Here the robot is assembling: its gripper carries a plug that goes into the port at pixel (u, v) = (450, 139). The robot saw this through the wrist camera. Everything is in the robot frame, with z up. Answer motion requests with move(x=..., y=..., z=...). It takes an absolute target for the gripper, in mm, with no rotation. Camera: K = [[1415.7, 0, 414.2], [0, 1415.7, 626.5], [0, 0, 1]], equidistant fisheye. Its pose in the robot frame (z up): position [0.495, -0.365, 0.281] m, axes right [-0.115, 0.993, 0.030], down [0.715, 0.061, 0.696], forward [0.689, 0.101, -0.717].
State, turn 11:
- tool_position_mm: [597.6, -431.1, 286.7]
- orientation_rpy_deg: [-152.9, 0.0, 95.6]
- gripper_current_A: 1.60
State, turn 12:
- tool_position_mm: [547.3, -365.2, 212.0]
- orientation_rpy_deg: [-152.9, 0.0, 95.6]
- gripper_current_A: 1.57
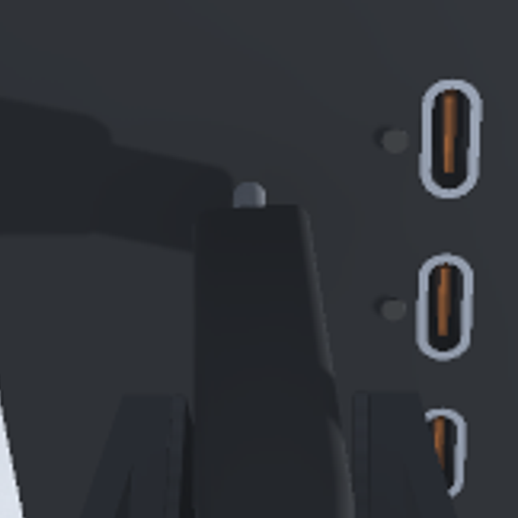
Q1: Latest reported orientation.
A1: [-152.9, 0.0, 95.6]
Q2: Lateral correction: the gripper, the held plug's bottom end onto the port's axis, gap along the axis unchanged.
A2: move(x=538.8, y=-350.3, z=212.0)
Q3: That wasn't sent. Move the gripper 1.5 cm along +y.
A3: move(x=547.3, y=-350.2, z=212.0)
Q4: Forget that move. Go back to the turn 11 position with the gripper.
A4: move(x=597.6, y=-431.1, z=286.7)
